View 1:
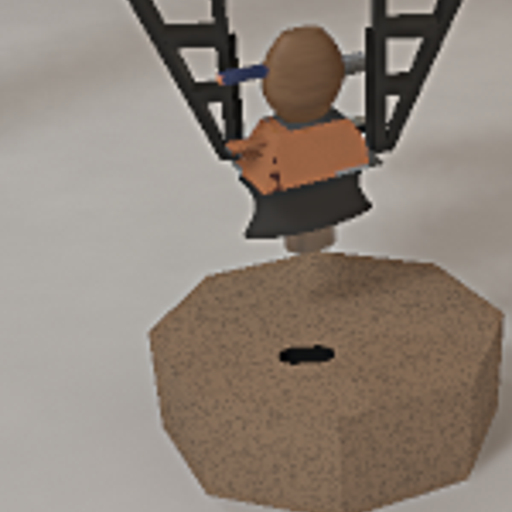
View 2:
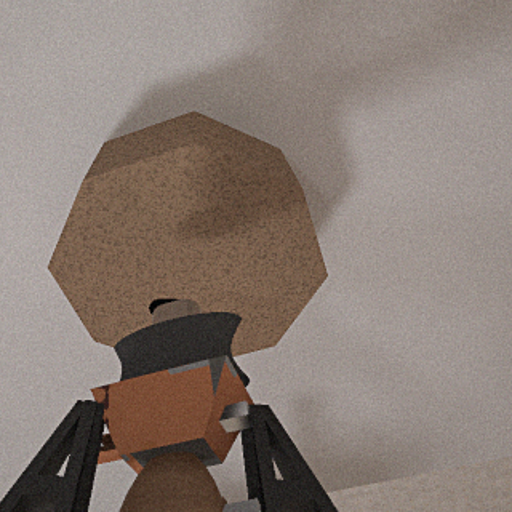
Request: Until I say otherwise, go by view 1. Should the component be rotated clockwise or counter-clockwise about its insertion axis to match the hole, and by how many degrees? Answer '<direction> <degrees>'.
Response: clockwise 24
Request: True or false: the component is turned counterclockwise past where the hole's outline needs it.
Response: True
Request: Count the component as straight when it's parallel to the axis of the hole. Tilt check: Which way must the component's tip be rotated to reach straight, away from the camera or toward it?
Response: The tip must be rotated 5° toward the camera.
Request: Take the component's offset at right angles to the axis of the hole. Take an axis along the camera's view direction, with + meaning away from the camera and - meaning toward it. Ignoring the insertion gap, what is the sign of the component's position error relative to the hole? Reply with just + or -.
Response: +
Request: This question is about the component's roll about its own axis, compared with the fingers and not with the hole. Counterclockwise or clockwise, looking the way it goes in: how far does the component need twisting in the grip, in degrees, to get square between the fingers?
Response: clockwise, 24 degrees
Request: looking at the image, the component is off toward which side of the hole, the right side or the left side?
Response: the right side
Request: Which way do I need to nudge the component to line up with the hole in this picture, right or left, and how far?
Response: Left, 2.3 mm
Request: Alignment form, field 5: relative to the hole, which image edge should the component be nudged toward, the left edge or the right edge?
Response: Left edge
